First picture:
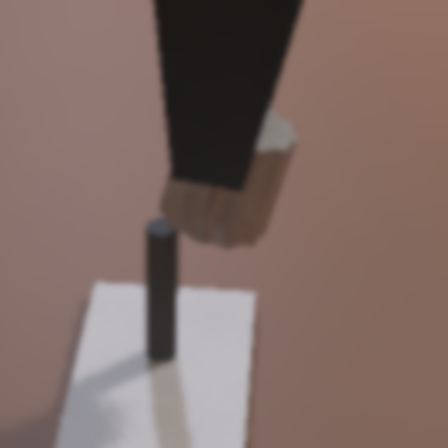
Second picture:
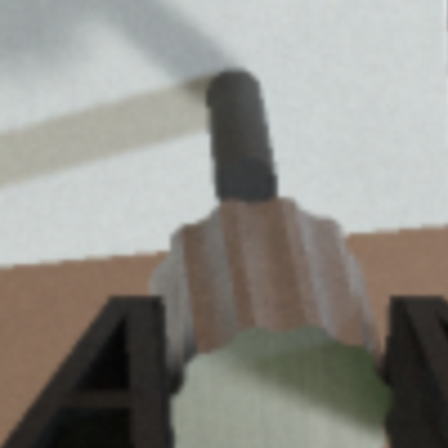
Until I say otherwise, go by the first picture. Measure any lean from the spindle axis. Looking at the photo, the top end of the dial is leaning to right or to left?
right
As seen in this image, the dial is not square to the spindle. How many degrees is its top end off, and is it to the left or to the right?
13 degrees, to the right
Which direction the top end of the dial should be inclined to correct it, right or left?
It should be inclined to the left.
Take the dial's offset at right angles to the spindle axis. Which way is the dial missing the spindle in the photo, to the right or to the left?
It's missing it to the right.
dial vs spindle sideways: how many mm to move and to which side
8 mm, left
